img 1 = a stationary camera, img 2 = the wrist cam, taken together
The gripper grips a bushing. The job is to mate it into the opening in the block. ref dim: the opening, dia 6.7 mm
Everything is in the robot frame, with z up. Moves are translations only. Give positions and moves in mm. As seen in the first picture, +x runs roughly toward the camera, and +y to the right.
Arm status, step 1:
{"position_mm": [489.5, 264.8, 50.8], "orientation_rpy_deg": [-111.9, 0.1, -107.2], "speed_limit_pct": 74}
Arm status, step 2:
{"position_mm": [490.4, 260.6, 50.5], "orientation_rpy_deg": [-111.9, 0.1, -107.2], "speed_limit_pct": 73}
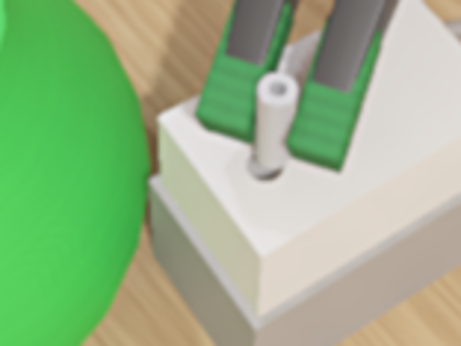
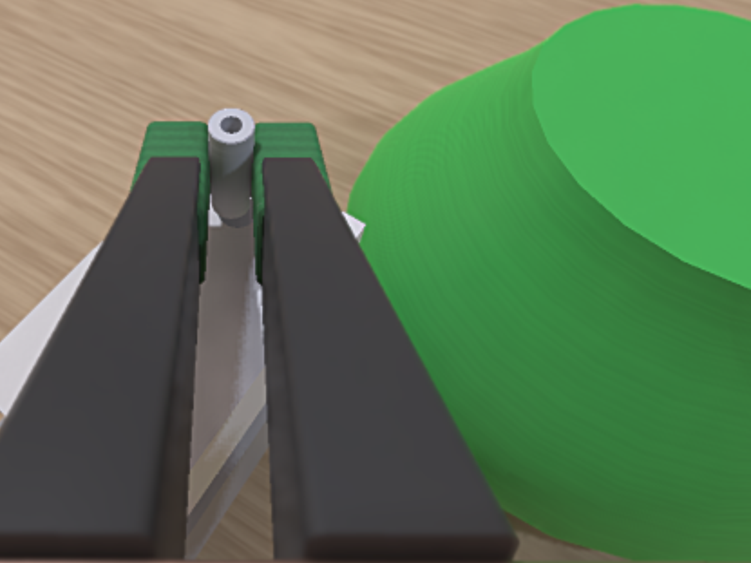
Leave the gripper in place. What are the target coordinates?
[490.4, 260.6, 50.5]

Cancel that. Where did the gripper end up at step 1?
[489.5, 264.8, 50.8]
